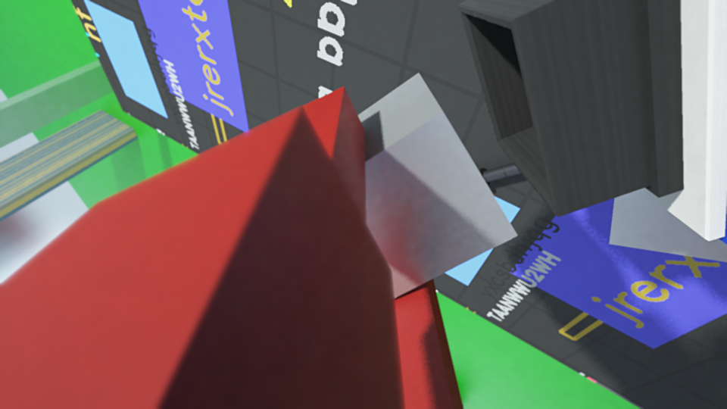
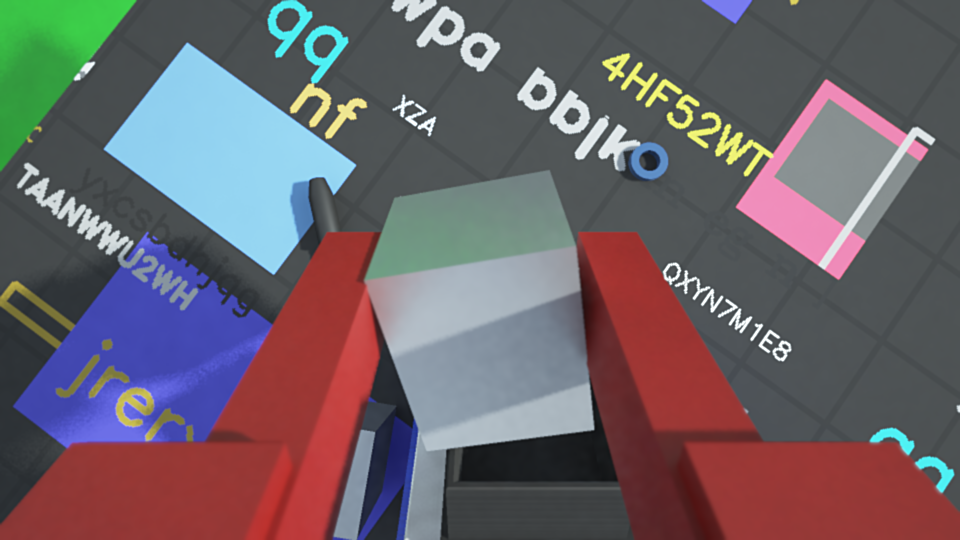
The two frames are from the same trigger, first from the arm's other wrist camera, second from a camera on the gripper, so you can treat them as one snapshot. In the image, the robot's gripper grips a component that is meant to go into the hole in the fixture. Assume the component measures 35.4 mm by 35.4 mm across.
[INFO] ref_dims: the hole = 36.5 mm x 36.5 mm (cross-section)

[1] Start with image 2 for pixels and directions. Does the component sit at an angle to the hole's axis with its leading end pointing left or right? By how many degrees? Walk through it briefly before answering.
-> Leading end at (505, 381)
30 mm back along its center line: (482, 276)
If it were straight, that would be at (509, 273)
The difference has a component of 26.5 px left
At about 4.8 px/mm, that's 26.5 / 4.8 = 5.5 mm
Its rear end leans asin(5.5 / 30) = 11° that way, so its leading end points right
Answer: Right, 11 deg
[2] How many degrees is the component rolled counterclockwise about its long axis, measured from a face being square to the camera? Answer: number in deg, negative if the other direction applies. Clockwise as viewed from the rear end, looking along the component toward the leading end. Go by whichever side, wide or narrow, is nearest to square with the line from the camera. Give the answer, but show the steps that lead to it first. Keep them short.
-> Across its leading end, its midline runs from (433, 391) to (579, 370)
Square to the camera, that would run from (432, 396) to (577, 365)
So it's rolled about 6° clockwise
Answer: -6
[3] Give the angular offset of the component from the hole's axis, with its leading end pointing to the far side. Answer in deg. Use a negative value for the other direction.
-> 2
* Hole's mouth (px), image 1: (502, 101)
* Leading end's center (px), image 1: (464, 147)
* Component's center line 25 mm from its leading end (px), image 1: (381, 198)
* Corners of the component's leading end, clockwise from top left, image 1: (418, 72), (443, 111), (517, 235), (477, 169)
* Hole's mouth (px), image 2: (533, 415)
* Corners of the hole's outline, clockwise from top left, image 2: (462, 366), (592, 366), (624, 478), (458, 478)
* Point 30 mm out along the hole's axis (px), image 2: (541, 318)
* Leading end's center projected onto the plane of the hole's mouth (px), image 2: (504, 415)
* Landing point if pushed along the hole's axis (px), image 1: (509, 129)
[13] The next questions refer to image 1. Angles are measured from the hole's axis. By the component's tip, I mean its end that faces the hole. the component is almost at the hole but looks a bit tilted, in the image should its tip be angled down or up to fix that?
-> its tip should be angled down.
